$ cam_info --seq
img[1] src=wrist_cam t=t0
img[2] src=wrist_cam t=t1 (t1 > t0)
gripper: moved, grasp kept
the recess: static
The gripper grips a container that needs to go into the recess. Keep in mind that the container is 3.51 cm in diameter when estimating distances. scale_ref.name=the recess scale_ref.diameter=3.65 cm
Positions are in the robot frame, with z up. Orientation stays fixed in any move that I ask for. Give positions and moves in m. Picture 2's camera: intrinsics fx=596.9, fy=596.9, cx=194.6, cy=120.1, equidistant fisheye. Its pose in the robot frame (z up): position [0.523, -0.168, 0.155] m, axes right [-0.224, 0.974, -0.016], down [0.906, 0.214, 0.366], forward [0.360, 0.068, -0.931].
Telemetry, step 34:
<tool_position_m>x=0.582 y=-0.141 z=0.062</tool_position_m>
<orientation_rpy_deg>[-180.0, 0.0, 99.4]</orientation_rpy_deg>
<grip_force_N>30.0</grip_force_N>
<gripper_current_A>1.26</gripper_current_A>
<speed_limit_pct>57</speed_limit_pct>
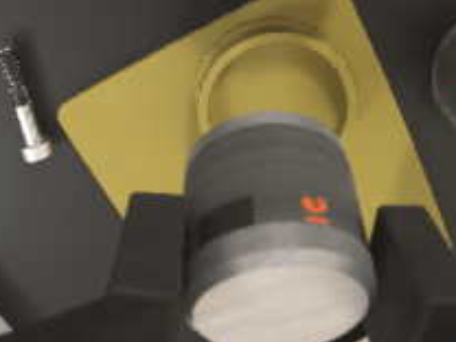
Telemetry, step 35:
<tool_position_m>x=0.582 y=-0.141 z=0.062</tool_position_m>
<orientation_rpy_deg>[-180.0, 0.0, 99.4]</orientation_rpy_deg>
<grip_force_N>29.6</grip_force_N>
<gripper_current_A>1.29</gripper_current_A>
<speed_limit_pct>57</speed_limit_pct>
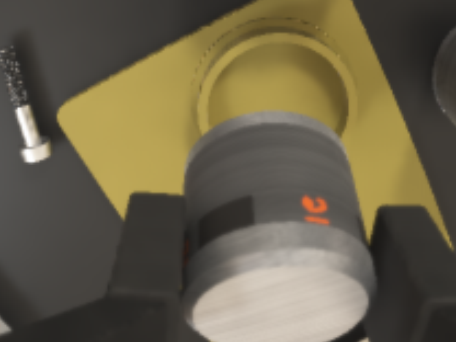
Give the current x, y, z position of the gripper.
x=0.582 y=-0.141 z=0.062
